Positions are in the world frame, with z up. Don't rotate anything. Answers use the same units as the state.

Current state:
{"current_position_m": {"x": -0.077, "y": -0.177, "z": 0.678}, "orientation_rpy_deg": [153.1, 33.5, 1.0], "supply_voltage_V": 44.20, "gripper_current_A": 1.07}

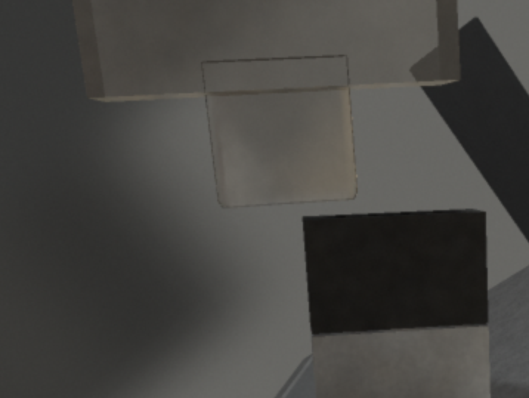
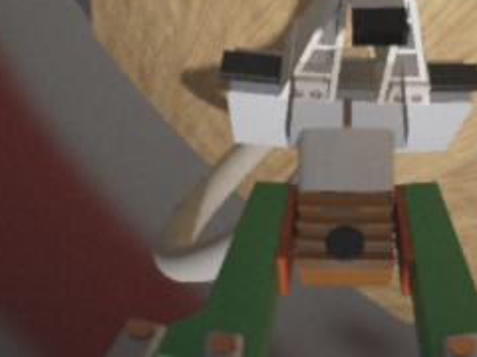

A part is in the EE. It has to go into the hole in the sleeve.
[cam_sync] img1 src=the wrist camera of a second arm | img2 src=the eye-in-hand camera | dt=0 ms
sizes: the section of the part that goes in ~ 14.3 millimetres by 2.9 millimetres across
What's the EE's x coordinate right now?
-0.077
